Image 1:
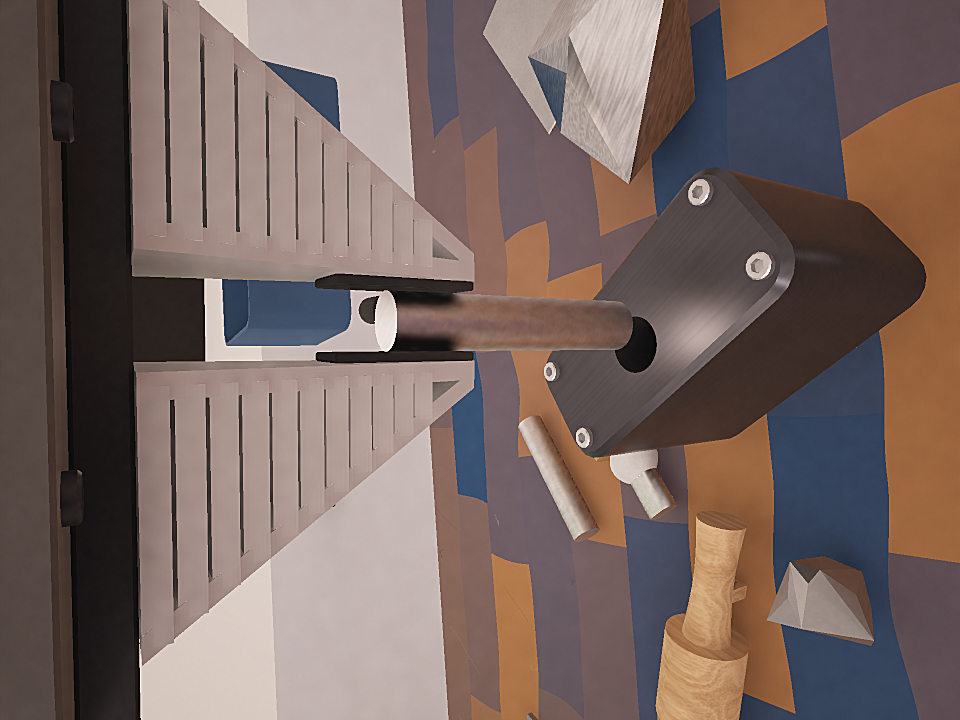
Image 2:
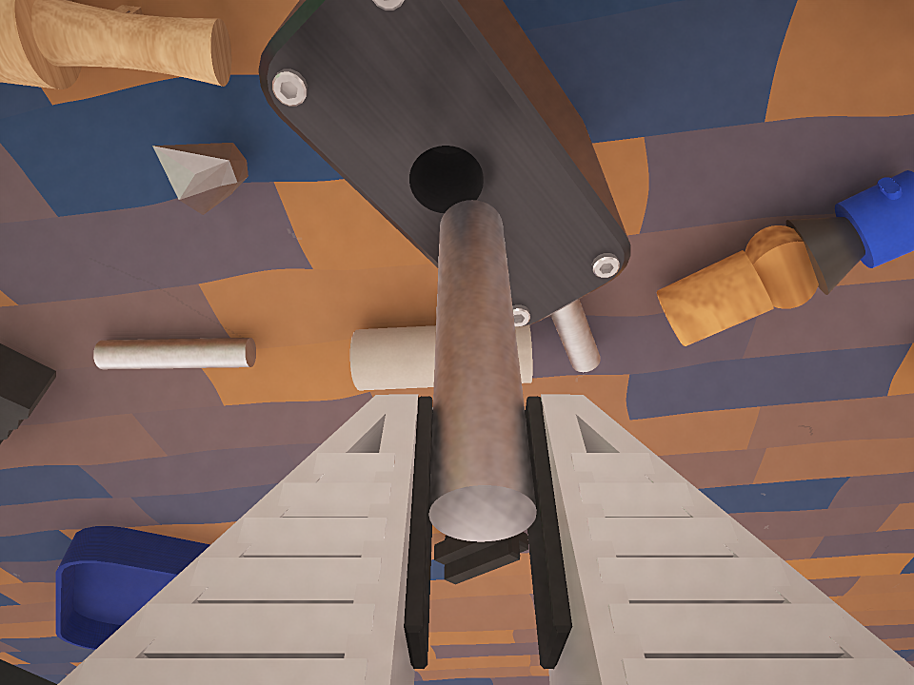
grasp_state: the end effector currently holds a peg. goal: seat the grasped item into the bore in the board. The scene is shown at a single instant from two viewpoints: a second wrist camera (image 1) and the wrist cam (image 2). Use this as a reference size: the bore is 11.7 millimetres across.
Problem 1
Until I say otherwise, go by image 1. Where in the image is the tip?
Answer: (615, 325)
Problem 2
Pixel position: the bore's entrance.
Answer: (634, 344)
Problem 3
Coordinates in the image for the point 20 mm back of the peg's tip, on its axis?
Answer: (531, 323)
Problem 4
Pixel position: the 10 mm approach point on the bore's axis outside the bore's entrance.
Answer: (599, 344)
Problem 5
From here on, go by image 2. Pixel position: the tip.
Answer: (471, 228)
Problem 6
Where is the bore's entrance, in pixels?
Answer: (446, 181)
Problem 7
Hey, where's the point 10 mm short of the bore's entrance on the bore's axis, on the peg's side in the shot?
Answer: (445, 215)
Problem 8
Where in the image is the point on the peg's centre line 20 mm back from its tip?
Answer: (474, 314)
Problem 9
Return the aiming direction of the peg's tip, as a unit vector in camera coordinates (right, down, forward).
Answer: [0.00, -0.68, 0.73]
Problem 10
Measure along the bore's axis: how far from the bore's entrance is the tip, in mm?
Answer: 8.7 mm
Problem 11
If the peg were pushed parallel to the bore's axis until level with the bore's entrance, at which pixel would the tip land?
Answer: (470, 198)
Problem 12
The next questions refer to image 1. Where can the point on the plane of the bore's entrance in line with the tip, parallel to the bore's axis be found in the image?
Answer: (646, 326)
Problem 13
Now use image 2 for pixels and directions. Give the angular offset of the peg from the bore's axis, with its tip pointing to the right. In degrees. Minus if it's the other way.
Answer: 0
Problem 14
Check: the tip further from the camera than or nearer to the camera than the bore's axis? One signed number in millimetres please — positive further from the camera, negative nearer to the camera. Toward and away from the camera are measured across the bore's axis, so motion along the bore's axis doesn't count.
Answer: 3.1
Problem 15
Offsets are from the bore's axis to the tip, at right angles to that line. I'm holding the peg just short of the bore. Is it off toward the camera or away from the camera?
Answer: It's off away from the camera.
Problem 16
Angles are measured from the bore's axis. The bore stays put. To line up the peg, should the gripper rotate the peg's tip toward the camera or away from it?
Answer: Rotate the tip 2° toward the camera.
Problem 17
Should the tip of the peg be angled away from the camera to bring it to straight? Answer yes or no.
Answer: no
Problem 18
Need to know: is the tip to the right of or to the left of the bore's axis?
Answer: right
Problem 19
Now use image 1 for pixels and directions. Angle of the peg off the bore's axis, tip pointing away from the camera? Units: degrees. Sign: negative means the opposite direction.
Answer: -2
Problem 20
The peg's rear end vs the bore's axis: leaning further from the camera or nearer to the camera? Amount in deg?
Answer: 2° further
